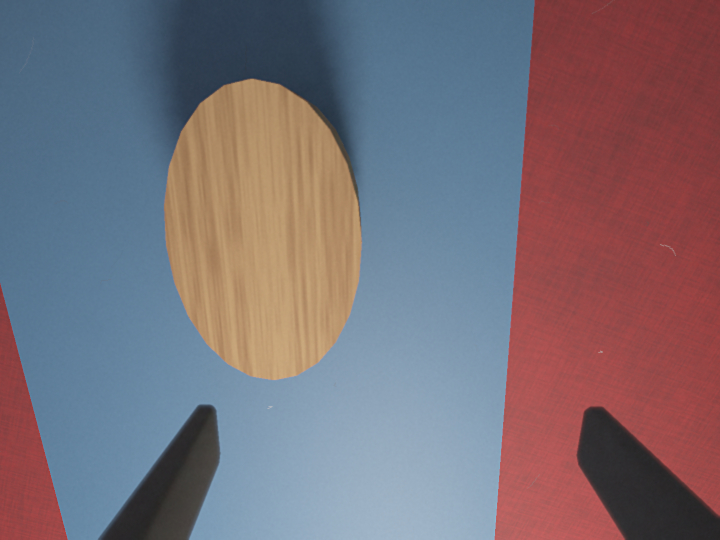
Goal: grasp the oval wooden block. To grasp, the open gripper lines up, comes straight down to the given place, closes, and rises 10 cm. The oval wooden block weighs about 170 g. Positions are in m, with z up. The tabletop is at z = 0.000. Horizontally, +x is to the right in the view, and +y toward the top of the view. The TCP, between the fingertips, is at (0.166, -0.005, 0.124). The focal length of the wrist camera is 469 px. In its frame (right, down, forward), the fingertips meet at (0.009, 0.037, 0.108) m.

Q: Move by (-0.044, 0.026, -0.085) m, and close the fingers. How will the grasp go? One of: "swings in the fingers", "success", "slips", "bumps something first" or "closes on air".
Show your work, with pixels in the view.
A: Open fingertips: (162, 237) and (376, 239)
Their height above the table: 0.039 m
Way in: clear.
The fingers overlap it by 0.005 m from their tips.
Width at the pads: 0.073 m
Once gripped, the pads press on it head-on.
Weight: about 170 g
Center of mass: (273, 231), 0.001 m horizontally from the middle of where it's gripped
The pads can hold that.
Answer: success

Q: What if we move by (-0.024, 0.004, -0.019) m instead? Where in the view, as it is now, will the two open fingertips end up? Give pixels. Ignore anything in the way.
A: (145, 374) and (457, 376)

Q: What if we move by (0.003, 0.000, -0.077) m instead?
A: (282, 307) and (497, 309)

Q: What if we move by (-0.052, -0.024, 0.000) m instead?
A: (11, 516) and (352, 517)
